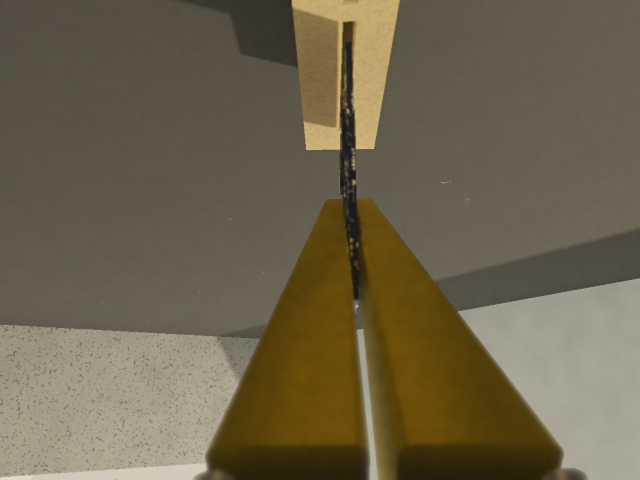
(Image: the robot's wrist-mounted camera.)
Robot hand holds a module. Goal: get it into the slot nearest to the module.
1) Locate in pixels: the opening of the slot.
x=345, y=84

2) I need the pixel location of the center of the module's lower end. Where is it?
x=345, y=99

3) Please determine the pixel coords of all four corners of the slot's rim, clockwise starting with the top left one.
x=342, y=22, x=354, y=22, x=347, y=129, x=339, y=129

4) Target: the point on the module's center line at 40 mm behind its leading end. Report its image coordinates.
x=349, y=233

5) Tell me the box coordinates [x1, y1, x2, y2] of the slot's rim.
[339, 22, 354, 129]

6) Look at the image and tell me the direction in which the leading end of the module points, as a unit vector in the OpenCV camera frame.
[-0.01, -0.96, 0.27]

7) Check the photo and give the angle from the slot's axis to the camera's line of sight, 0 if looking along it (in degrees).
58°

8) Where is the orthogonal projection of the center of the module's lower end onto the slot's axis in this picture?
x=345, y=98

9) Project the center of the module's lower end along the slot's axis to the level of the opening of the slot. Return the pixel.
x=345, y=85

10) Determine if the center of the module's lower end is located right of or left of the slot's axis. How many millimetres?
0 mm

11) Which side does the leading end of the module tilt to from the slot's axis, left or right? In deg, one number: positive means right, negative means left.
0
